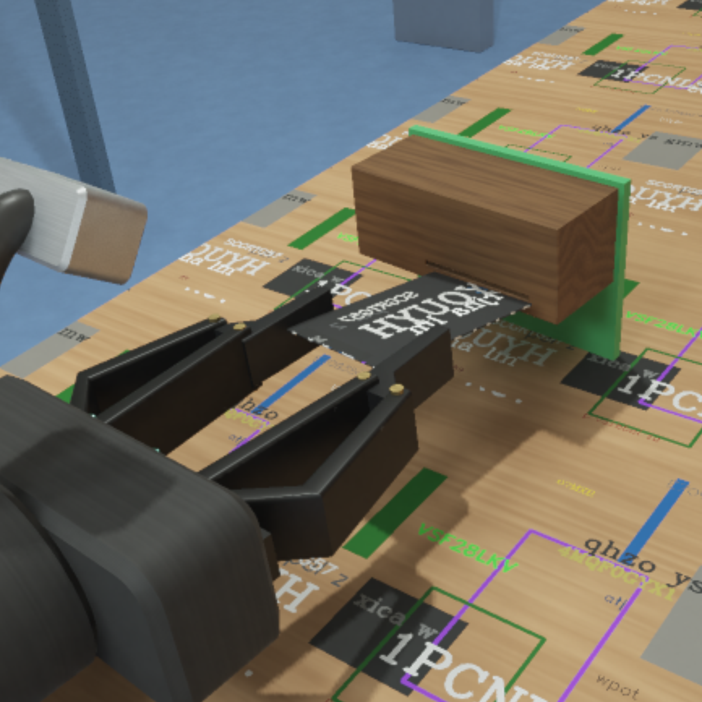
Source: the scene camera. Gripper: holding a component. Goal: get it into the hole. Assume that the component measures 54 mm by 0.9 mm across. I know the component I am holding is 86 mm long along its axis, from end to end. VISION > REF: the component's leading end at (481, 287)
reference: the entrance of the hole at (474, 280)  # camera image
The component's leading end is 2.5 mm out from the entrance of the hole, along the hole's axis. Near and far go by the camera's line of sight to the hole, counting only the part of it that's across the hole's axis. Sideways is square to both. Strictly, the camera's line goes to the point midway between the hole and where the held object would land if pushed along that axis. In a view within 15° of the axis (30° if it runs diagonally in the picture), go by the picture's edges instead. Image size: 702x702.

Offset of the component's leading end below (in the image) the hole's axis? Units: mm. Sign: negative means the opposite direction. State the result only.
4.3
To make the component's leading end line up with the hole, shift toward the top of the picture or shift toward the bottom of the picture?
up
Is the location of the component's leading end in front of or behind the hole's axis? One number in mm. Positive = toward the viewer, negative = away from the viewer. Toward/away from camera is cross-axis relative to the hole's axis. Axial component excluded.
3.4
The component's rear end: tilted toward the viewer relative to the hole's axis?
yes
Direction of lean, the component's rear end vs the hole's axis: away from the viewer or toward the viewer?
toward
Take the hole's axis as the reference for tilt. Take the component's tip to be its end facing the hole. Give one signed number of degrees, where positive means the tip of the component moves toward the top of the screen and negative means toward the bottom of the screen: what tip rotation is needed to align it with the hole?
8
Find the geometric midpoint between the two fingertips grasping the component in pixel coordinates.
(384, 329)
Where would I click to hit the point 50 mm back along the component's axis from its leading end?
(399, 321)
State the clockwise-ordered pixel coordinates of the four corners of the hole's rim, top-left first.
(426, 261), (526, 296), (526, 300), (426, 264)
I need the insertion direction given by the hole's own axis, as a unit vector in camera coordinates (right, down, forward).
[0.67, -0.48, 0.57]
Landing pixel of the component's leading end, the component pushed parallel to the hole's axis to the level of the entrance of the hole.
(485, 285)
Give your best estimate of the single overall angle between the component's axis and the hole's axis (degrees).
9°
